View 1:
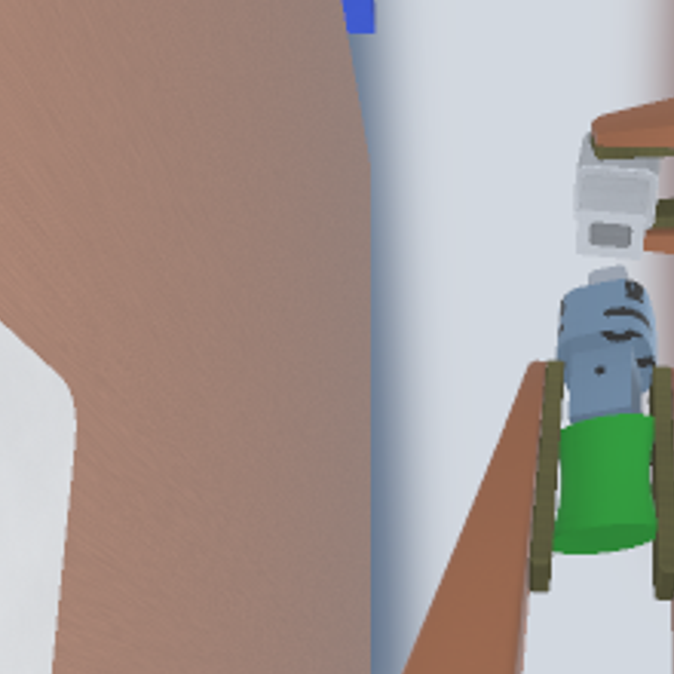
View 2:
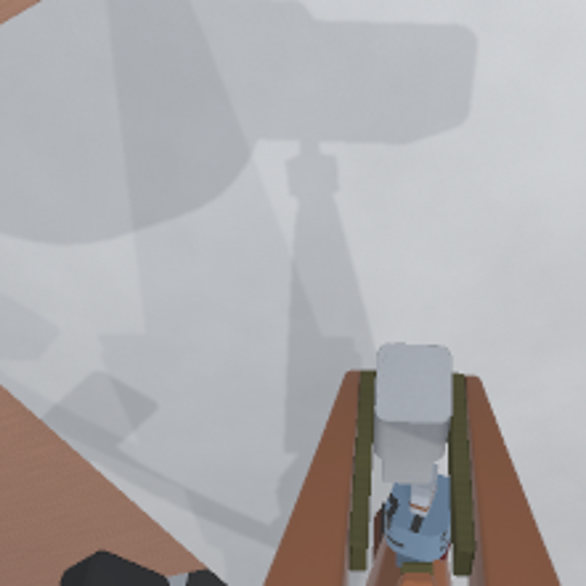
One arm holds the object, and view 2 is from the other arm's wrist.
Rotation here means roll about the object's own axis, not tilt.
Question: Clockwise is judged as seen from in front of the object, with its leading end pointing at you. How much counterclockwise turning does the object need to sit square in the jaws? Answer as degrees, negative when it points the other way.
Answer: 18.1
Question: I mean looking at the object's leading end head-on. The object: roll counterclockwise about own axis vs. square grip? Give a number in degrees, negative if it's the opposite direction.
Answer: -18.1
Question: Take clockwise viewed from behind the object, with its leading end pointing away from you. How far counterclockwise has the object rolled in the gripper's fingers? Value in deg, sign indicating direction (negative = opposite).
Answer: 18.1
